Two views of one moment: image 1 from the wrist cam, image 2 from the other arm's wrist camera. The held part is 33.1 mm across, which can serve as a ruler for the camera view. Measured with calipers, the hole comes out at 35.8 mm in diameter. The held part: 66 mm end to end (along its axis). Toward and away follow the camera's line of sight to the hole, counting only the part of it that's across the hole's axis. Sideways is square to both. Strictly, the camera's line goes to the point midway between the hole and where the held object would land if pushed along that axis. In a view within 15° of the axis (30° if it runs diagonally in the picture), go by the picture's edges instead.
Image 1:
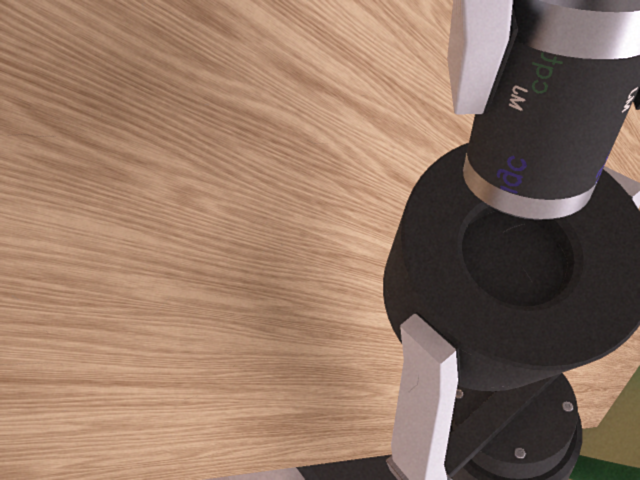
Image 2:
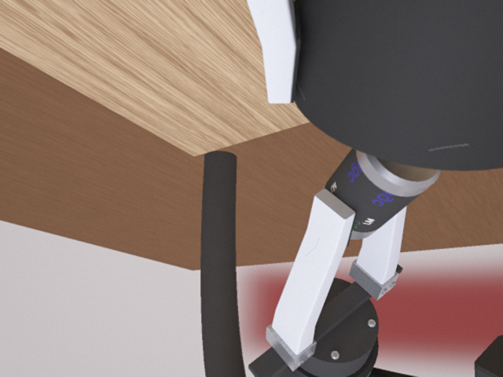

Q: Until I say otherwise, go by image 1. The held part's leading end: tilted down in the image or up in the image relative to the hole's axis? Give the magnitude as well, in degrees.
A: down, 23°

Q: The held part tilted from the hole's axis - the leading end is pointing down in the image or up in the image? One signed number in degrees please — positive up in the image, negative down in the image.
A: -23

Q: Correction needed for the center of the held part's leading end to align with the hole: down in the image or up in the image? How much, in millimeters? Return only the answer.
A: down, 8 mm

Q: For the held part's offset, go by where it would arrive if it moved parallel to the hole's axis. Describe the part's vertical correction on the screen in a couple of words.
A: Move it down

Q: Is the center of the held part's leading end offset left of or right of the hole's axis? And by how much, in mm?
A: left, 8 mm

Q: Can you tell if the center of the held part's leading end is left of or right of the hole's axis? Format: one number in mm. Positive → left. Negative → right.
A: 8

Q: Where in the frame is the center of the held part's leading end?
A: (523, 183)

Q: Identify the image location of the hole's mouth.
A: (520, 250)

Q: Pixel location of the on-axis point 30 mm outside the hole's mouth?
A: (559, 209)

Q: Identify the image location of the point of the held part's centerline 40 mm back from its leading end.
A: (570, 39)

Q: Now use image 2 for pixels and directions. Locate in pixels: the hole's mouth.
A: (432, 95)

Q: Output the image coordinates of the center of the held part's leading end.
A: (405, 149)

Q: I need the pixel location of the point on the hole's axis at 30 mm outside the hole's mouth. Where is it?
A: (409, 169)

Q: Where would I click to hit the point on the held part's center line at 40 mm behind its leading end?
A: (359, 197)

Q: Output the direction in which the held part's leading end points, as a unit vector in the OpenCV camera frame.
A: [0.22, -0.48, -0.85]

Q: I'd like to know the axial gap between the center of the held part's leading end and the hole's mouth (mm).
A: 29 mm

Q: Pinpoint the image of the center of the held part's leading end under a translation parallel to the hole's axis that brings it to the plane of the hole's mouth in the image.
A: (425, 79)

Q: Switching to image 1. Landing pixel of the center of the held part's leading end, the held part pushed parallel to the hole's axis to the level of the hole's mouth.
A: (491, 226)

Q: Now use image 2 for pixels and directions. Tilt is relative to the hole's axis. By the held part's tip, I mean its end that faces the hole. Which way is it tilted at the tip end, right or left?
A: right

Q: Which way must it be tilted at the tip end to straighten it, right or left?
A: left
